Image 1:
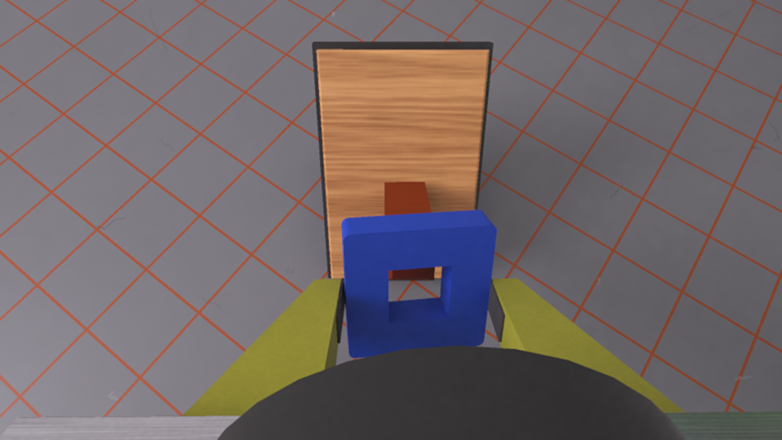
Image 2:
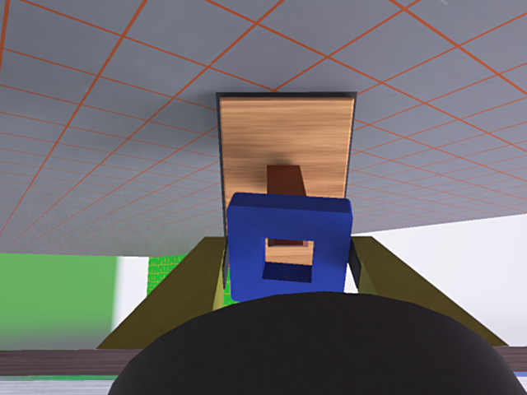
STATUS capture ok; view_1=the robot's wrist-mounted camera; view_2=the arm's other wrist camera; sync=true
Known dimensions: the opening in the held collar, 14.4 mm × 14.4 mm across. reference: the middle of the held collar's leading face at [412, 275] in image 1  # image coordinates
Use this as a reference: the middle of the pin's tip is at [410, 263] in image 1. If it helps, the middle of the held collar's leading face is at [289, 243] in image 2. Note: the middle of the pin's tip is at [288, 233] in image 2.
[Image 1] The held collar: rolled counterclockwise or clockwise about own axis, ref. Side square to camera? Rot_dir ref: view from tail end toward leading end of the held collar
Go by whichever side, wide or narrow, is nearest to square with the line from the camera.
Clockwise
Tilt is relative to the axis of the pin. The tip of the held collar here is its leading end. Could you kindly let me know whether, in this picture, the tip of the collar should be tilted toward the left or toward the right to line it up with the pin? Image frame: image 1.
The tip should be tilted toward the right.
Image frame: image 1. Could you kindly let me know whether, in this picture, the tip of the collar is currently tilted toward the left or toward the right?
The tip is tilted toward the left.
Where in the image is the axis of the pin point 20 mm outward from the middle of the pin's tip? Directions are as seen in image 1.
[414, 311]
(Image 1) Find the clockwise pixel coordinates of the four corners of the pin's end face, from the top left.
[392, 247], [429, 247], [427, 278], [392, 278]
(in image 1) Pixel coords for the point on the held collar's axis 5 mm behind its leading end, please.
[416, 286]
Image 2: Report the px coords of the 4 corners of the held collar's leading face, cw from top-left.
[232, 191], [351, 198], [340, 291], [236, 282]
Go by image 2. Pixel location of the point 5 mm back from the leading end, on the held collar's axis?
[287, 253]
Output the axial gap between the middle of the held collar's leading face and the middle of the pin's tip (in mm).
5.7 mm
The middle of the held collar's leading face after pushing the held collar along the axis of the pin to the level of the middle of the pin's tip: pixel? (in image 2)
[288, 233]
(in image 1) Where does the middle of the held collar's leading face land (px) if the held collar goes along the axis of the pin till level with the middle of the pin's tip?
[411, 263]
